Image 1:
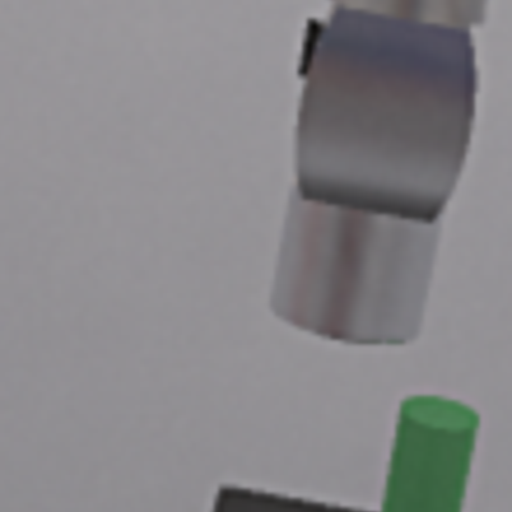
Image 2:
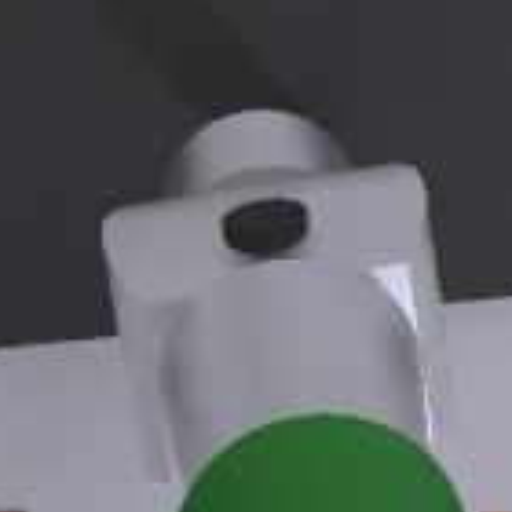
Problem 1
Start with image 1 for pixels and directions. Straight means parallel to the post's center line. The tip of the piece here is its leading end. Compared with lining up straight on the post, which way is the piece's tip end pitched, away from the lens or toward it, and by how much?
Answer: Toward the lens, 5.4°

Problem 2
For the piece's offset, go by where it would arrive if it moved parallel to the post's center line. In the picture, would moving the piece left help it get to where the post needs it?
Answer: No

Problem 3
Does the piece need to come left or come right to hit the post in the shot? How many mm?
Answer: Right, 11.0 mm

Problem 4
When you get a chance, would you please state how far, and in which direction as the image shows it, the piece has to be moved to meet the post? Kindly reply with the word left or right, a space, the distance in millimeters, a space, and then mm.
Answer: right 11.0 mm
